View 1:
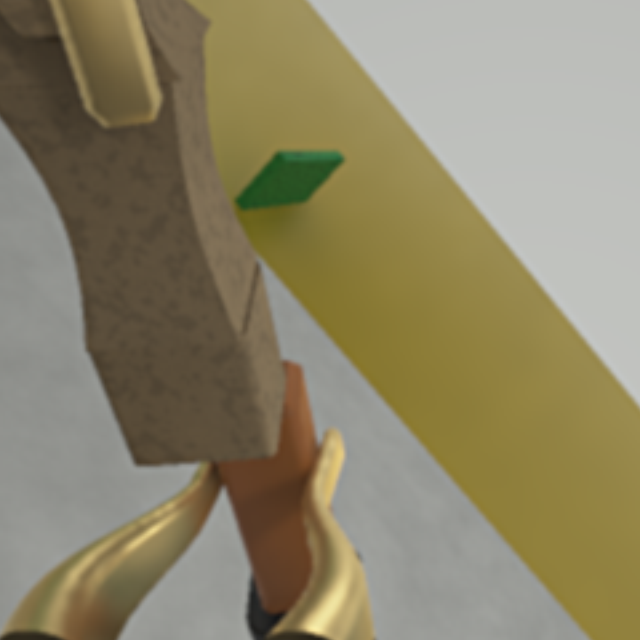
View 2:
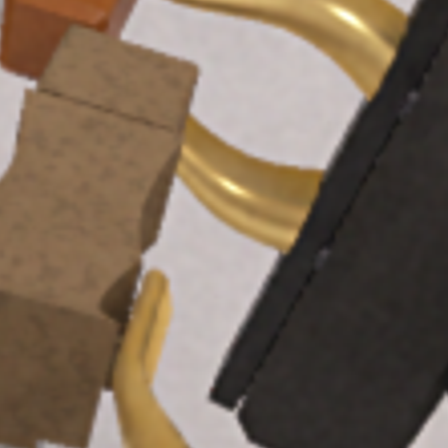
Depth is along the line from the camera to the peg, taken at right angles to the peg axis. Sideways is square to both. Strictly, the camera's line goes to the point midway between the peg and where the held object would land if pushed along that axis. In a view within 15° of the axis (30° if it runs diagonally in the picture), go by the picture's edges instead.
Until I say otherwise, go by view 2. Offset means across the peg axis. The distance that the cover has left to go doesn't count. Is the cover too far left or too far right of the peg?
right

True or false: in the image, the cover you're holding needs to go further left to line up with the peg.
True

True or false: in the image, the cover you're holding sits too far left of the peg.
False

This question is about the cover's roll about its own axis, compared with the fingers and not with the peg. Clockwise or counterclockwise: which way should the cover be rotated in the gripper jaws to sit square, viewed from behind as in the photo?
Counterclockwise

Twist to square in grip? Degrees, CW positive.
-19°

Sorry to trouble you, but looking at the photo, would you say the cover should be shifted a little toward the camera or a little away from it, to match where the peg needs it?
toward

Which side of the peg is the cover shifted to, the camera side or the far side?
The far side, 1 mm.
